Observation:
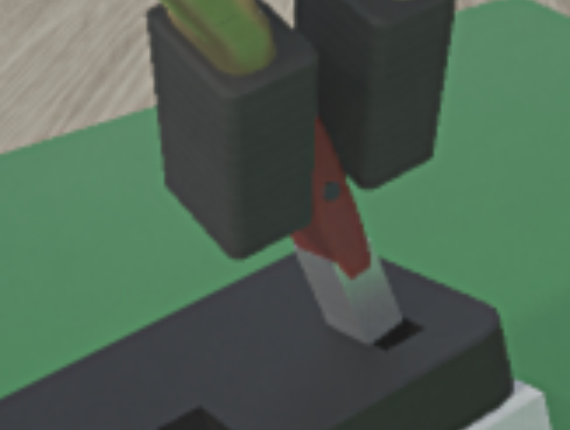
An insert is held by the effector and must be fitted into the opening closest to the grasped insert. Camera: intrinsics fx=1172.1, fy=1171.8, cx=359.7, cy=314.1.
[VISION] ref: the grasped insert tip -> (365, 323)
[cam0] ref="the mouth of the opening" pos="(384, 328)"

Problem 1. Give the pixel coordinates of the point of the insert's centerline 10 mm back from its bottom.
(334, 251)

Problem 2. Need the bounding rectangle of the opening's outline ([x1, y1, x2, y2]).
[342, 306, 426, 351]

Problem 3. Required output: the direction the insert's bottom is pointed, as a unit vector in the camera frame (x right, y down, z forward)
[0.34, 0.79, 0.51]

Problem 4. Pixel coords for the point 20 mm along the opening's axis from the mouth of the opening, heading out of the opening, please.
(340, 164)

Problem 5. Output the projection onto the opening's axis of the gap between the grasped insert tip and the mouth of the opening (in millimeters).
0.5

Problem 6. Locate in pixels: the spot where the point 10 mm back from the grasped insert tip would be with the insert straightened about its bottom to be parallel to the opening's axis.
(344, 245)

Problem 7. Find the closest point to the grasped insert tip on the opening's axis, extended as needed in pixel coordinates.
(383, 324)

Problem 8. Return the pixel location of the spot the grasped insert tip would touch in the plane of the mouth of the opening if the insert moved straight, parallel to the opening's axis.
(366, 327)

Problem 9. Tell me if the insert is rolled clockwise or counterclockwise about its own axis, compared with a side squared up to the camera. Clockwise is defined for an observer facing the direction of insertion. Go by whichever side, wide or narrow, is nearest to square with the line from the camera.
counterclockwise

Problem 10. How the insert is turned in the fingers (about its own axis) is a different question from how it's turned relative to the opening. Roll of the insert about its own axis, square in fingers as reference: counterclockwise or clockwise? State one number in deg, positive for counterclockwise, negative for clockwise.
0

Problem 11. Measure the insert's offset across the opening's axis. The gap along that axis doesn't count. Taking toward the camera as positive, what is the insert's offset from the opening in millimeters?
-1.3 mm

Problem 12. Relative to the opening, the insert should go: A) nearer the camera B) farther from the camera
A
